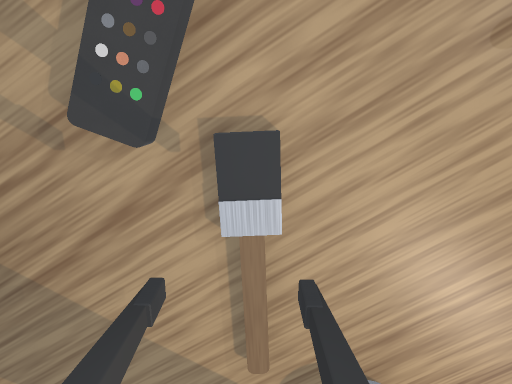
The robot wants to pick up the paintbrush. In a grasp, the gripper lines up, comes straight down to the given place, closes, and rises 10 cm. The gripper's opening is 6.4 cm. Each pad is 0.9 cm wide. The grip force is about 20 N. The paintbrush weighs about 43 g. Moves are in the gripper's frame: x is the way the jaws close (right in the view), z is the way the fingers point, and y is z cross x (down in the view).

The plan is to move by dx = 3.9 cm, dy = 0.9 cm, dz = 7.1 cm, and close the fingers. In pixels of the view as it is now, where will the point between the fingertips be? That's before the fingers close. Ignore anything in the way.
[293, 240]

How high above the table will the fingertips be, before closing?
0.6 cm

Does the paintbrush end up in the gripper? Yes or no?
No

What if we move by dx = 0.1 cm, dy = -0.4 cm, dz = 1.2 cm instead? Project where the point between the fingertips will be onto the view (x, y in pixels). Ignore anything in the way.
[236, 269]

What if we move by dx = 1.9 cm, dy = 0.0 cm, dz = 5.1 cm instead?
[267, 242]

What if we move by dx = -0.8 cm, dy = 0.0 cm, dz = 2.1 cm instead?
[219, 265]

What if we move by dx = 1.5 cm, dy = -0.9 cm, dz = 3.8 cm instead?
[261, 237]

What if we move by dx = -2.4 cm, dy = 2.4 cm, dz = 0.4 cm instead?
[185, 323]

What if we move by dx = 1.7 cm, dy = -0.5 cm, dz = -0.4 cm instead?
[268, 286]

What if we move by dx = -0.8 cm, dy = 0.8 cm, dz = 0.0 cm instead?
[215, 302]
